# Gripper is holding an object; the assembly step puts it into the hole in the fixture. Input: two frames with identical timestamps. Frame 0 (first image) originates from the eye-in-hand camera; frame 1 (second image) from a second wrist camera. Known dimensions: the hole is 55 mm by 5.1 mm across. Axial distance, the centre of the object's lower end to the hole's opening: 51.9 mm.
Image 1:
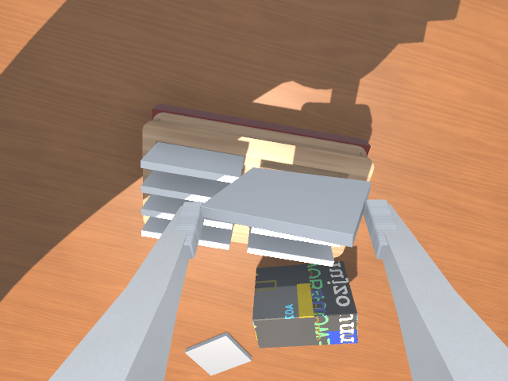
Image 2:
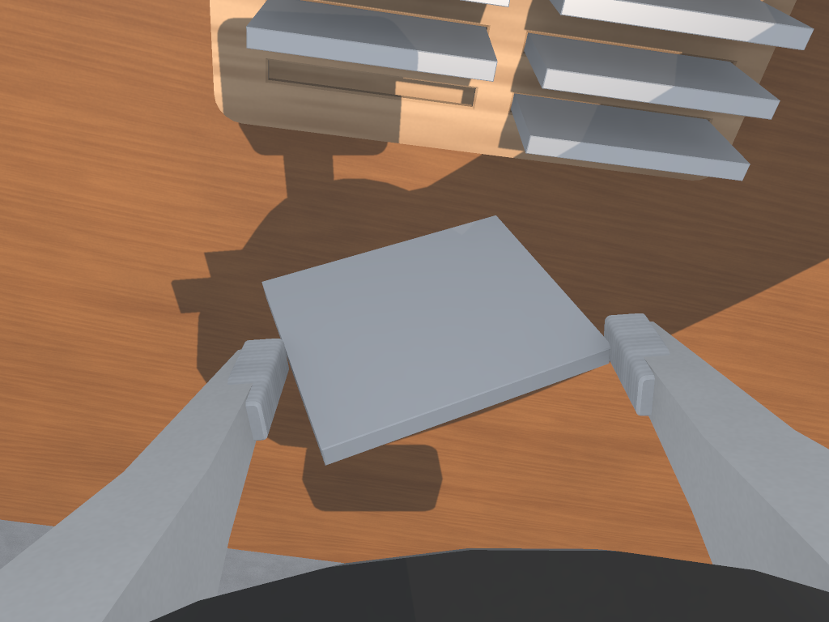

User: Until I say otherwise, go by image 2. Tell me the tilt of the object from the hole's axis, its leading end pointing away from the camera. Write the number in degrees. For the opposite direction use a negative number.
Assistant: -1
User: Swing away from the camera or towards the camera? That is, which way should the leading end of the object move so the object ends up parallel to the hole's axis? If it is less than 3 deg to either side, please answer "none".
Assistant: none
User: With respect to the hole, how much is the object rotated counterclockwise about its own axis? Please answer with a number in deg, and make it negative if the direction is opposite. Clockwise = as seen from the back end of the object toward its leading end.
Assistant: 12
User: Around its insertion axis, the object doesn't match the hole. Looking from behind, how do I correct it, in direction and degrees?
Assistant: Clockwise by 12°
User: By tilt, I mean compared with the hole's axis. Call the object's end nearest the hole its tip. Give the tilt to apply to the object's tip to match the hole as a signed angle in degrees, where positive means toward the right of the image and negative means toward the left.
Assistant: +22°
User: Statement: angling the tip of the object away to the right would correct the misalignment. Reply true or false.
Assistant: true
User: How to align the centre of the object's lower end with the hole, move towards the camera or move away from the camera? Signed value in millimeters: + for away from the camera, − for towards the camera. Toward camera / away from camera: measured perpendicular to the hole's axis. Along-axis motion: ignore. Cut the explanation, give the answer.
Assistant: -19.8
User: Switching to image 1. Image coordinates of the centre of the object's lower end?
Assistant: (307, 178)
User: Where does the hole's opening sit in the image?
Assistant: (304, 170)
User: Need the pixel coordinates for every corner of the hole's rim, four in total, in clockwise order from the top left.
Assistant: (261, 159), (348, 174), (346, 181), (260, 167)
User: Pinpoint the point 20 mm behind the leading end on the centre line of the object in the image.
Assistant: (293, 195)
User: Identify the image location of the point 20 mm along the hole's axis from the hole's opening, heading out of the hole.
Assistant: (307, 185)
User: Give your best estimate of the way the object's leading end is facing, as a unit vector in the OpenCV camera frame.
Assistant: [0.41, -0.36, 0.84]
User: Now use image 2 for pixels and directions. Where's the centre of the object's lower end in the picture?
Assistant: (384, 254)
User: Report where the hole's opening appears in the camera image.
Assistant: (372, 84)
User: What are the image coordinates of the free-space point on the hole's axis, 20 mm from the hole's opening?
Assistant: (368, 111)
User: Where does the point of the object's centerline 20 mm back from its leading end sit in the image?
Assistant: (418, 310)
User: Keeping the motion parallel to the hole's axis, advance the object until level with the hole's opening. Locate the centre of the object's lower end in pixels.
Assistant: (390, 157)
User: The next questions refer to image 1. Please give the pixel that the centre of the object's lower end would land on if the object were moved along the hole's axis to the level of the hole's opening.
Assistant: (300, 139)
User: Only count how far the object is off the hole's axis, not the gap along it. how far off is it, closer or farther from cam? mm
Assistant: closer, 20.9 mm
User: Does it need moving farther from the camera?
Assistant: Yes.
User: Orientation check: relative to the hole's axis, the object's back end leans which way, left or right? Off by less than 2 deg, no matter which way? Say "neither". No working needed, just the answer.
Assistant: Left
